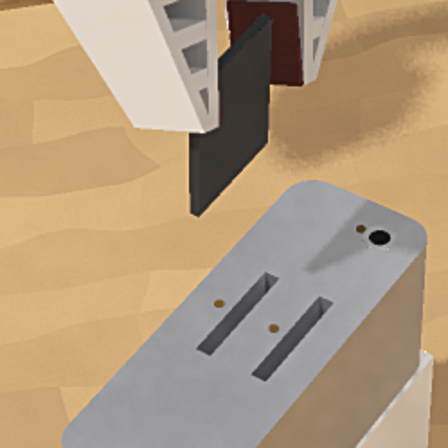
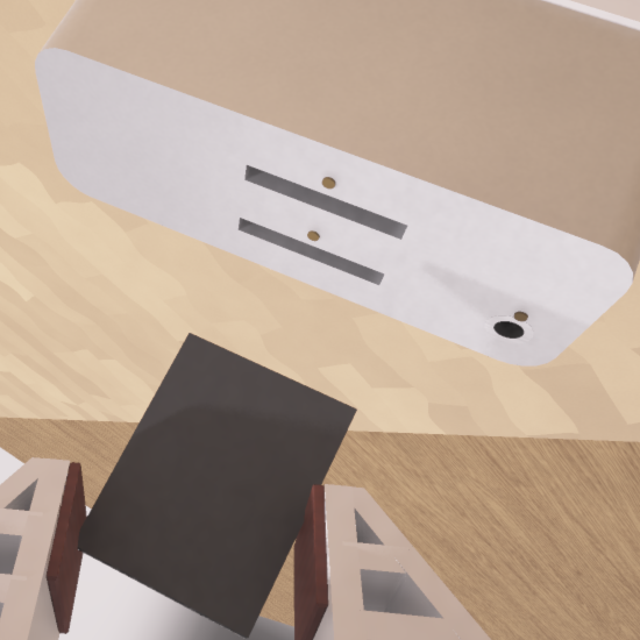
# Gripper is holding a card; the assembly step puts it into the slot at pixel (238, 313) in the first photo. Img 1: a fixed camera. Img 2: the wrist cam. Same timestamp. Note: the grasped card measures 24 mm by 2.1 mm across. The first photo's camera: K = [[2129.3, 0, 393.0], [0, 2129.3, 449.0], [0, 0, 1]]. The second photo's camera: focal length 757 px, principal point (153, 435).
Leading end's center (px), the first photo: (229, 178)
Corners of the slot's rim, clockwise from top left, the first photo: (265, 271), (279, 278), (210, 355), (195, 349)
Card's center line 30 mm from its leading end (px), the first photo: (231, 60)
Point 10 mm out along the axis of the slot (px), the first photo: (237, 277)
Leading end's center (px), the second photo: (271, 372)
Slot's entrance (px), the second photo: (323, 201)
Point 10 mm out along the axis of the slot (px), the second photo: (297, 253)
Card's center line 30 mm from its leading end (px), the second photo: (165, 577)
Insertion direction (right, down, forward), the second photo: [0.44, -0.85, 0.30]
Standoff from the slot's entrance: 30.9 mm
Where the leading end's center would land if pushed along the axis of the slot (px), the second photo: (356, 195)
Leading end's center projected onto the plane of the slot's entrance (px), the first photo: (233, 292)
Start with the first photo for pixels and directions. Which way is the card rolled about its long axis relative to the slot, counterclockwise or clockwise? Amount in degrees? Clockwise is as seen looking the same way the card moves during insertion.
0°
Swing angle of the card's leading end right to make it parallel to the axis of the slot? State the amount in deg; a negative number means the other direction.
2
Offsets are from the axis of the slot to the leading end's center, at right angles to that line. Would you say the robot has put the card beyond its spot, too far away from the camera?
Yes
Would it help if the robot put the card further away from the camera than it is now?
No
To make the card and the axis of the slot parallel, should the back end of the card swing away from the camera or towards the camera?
Away
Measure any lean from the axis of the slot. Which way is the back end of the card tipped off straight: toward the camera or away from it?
The back end is tipped toward the camera.
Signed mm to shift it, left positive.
-0.8 mm
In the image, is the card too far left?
Yes
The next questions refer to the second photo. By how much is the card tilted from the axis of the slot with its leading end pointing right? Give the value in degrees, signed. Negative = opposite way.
1
